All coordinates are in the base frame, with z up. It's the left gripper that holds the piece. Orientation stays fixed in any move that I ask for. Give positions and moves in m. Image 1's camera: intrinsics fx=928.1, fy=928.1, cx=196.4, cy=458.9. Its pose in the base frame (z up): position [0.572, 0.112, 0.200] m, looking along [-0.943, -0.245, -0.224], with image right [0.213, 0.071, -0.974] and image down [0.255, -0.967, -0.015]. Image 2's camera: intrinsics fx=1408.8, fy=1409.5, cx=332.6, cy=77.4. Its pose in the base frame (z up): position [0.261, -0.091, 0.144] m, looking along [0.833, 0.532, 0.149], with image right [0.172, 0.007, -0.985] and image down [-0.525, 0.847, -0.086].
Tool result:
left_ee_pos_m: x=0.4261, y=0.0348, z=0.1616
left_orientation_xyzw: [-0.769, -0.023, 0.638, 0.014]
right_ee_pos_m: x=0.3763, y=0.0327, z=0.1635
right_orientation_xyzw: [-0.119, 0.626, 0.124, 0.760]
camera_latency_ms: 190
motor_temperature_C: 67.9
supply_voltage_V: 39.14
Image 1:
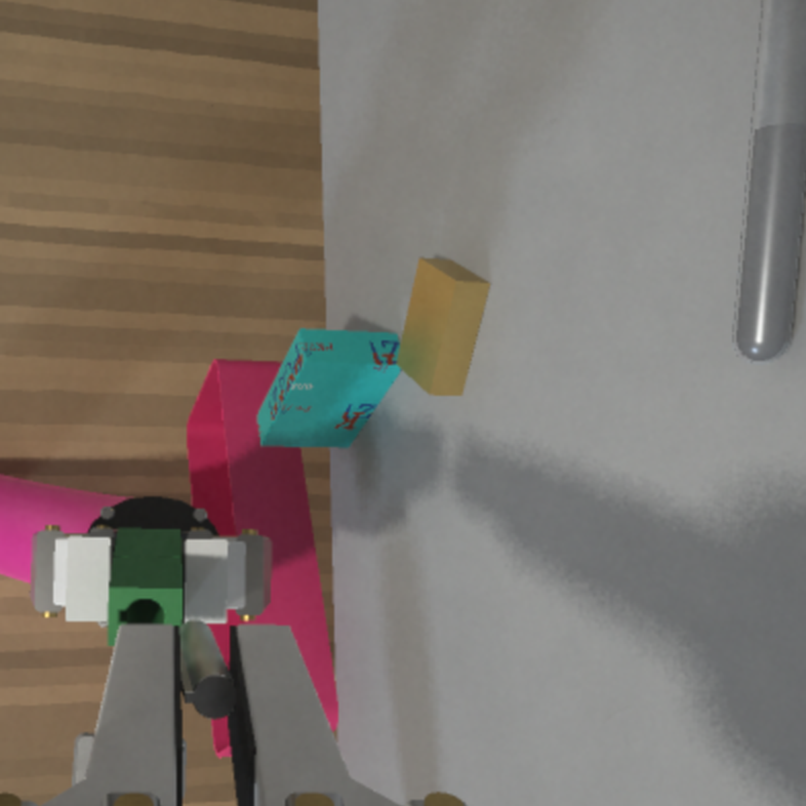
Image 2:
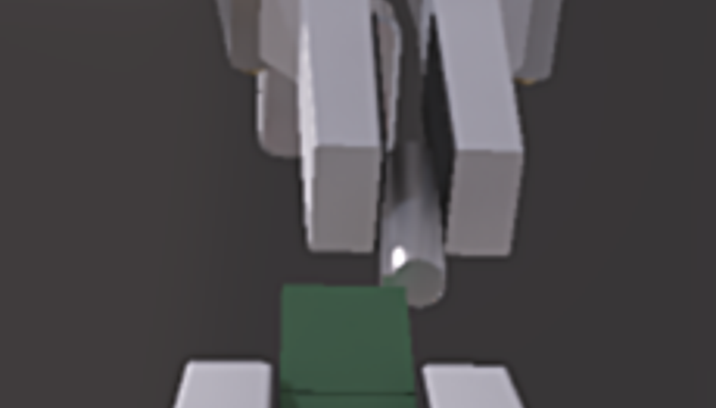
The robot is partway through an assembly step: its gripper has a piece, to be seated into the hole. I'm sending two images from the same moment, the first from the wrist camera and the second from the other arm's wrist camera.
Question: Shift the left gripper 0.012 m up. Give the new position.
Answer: x=0.4261, y=0.0348, z=0.1736
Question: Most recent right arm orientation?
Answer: [-0.119, 0.626, 0.124, 0.760]
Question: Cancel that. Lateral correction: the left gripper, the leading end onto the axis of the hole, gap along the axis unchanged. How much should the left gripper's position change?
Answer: x=-0.0019, y=0.0005, z=0.0100
